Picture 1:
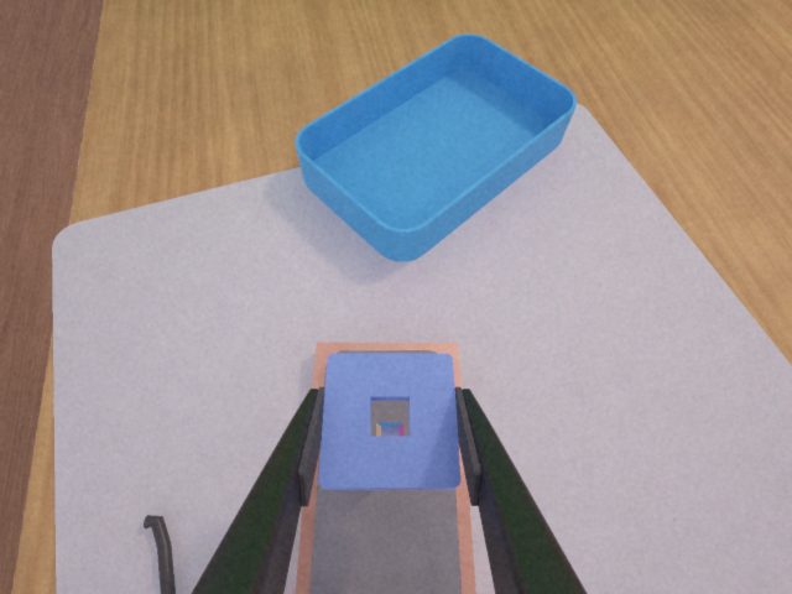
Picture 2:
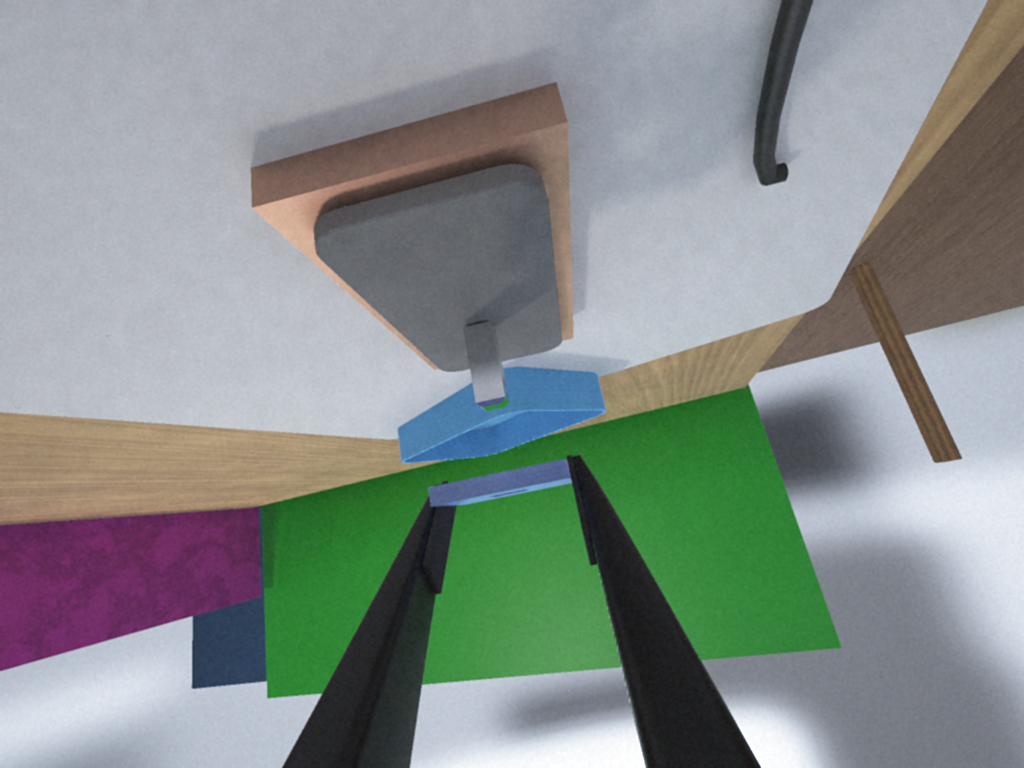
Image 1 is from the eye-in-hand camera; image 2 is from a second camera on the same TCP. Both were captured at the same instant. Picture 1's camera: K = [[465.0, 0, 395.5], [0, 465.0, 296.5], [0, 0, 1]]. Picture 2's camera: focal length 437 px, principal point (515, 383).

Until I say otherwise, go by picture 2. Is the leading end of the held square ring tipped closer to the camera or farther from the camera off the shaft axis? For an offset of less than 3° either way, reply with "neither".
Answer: neither

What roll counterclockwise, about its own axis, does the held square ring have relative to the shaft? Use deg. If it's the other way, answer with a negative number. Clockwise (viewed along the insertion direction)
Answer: 0

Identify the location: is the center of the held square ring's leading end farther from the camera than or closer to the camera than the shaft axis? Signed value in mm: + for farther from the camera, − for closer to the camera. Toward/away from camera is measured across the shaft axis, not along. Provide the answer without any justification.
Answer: -0.2
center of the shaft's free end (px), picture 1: (390, 435)
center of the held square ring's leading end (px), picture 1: (390, 420)
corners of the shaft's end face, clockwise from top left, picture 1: (380, 426), (399, 426), (399, 445), (380, 445)
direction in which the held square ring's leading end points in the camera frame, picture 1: [-0.01, 0.47, 0.88]
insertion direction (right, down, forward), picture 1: [-0.01, 0.48, 0.88]
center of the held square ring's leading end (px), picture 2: (506, 476)
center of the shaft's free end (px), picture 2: (494, 407)
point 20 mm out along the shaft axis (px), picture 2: (503, 458)
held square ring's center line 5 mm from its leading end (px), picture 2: (509, 490)
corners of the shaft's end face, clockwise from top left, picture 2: (482, 407), (501, 403), (505, 407), (486, 411)
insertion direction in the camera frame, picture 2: [-0.19, -0.94, 0.27]
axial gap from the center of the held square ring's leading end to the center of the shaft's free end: 26.9 mm
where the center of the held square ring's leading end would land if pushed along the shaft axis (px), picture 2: (494, 407)
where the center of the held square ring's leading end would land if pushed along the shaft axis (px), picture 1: (390, 436)

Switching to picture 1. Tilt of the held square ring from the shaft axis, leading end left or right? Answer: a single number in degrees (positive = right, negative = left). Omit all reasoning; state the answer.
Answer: 0
